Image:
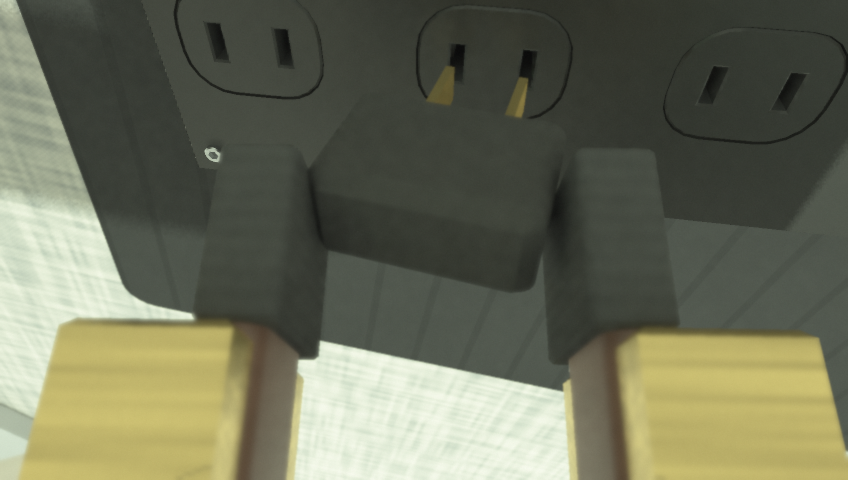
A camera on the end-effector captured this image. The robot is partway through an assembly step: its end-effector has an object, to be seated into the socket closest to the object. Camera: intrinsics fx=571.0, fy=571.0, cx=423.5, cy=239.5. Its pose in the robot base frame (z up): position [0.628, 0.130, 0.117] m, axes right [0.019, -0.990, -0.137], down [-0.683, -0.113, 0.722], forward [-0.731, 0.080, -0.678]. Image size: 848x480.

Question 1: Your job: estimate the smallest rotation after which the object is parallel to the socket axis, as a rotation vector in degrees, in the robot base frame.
[9, -1, 0]
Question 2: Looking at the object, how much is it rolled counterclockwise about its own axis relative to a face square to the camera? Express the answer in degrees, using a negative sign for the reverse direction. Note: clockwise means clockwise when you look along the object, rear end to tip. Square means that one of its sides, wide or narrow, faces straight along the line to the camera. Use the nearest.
17
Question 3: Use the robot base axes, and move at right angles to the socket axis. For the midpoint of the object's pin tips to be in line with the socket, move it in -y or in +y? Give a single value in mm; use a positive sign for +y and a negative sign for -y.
-0.7
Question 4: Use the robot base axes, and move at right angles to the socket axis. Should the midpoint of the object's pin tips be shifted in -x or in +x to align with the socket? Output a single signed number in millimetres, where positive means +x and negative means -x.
0.6
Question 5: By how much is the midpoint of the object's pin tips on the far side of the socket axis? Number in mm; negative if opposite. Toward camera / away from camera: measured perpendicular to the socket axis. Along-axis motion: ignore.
0.6
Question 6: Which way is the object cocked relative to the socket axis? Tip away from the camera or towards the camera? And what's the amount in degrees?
away, 1°
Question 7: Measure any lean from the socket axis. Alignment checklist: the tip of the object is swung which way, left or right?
right
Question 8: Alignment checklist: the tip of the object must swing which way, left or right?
left
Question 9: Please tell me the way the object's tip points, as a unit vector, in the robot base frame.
[-0.02, -0.16, -0.99]
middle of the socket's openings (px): (491, 67)
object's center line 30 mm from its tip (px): (436, 195)
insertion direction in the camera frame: [0.14, -0.72, 0.68]
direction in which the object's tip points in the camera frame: [0.30, -0.68, 0.67]
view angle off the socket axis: 30°
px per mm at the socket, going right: 5.6
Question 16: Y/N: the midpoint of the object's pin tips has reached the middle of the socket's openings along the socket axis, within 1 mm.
no
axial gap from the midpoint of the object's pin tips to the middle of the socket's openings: 6.0 mm
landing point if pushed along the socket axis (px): (487, 69)
